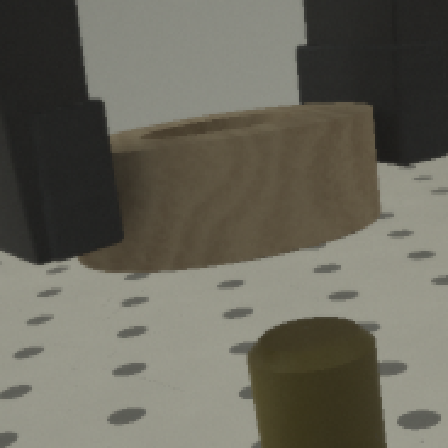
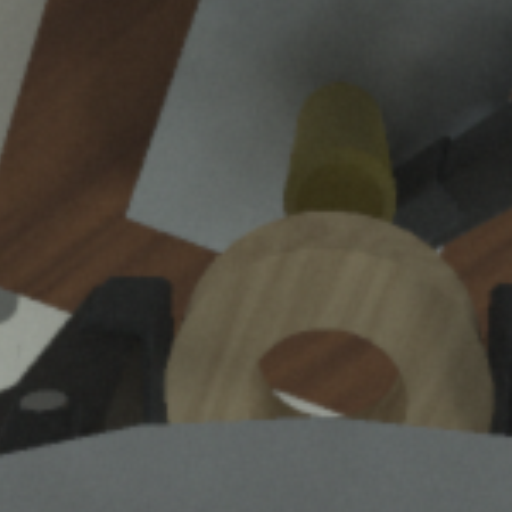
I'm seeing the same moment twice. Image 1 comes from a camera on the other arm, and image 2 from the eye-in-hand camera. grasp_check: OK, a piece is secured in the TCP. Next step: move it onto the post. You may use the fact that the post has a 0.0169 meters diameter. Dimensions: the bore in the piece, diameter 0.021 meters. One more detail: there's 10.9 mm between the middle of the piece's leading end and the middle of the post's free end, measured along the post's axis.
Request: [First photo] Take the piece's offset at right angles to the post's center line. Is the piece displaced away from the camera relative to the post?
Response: Yes
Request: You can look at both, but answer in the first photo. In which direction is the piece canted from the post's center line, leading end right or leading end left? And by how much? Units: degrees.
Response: 0°
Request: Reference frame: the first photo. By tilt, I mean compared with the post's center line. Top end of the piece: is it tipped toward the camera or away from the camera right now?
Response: away
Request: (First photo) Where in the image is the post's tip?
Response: (309, 333)
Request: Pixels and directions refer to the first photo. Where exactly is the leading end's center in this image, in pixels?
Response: (229, 231)
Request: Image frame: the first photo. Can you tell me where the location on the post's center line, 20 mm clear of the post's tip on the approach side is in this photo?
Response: (291, 180)
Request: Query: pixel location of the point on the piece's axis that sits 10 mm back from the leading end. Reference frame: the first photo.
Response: (220, 161)
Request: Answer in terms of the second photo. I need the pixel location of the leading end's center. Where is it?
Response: (329, 351)
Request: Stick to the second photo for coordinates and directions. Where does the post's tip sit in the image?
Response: (339, 204)
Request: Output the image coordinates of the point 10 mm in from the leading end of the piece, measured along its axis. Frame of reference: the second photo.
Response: (327, 384)
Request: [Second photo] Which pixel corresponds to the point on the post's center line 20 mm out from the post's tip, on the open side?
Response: (339, 246)
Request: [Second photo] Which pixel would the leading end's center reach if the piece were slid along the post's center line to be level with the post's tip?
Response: (330, 323)
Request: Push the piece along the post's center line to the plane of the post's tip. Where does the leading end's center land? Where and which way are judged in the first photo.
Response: (239, 305)
